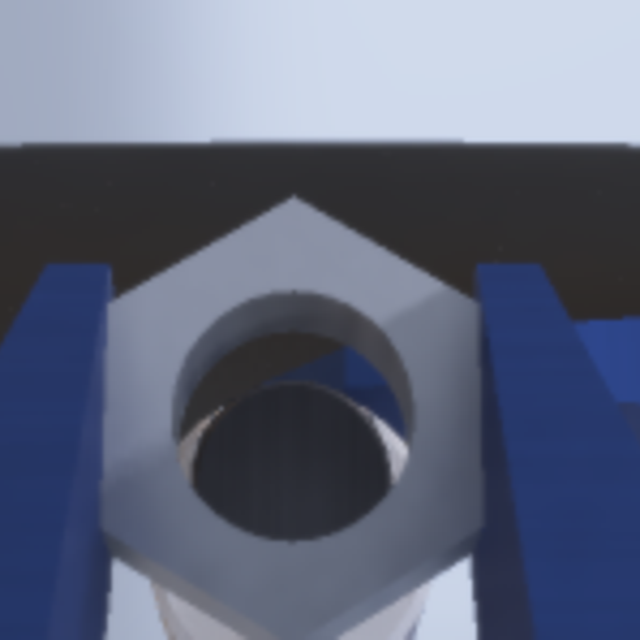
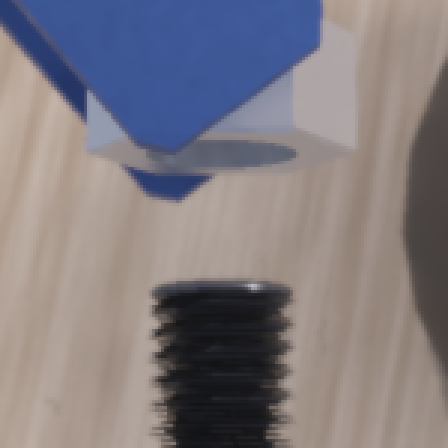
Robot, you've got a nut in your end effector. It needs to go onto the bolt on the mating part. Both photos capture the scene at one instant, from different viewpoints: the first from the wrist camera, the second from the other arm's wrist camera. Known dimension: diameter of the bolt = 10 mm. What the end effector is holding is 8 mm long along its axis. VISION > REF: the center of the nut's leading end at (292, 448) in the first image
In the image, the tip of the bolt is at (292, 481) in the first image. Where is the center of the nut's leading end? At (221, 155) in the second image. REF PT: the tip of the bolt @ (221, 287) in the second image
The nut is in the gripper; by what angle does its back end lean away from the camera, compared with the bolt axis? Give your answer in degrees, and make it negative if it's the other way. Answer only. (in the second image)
0

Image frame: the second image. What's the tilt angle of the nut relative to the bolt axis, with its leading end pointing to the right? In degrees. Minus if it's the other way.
0
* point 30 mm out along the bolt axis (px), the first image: (293, 356)
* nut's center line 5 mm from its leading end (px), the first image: (292, 428)
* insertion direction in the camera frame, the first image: [-0.03, 0.44, 0.90]
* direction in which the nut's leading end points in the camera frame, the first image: [-0.03, 0.44, 0.90]
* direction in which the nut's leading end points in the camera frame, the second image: [0.01, 0.97, -0.23]
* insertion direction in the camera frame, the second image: [0.01, 0.97, -0.23]
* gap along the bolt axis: 9.1 mm
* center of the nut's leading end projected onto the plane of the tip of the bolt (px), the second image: (221, 287)
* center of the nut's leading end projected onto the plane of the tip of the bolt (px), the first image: (292, 480)
